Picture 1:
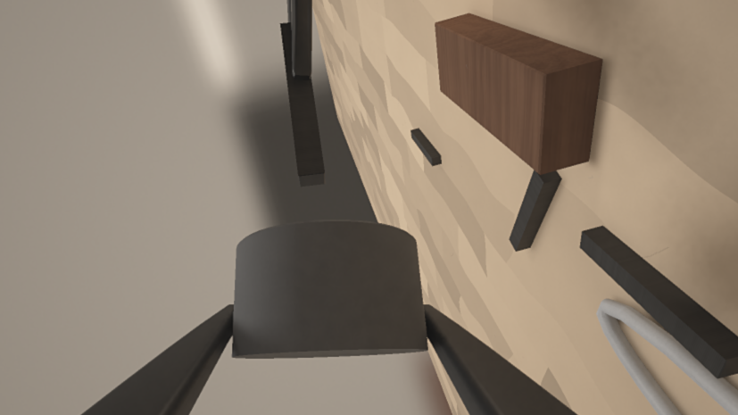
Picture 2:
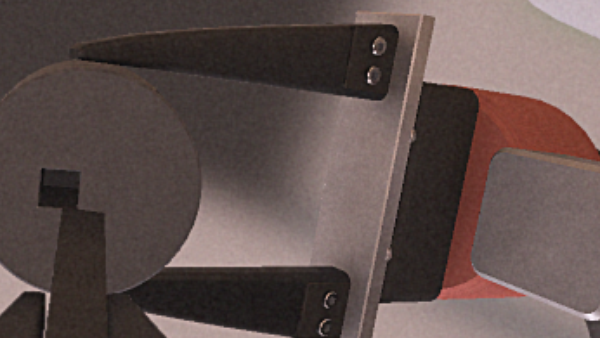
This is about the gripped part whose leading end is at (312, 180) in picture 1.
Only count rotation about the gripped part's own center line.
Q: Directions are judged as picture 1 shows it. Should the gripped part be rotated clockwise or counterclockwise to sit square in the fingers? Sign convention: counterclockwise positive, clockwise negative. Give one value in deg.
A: -7
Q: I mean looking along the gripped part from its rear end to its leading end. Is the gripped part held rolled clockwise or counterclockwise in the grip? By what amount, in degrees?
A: clockwise, 7 deg
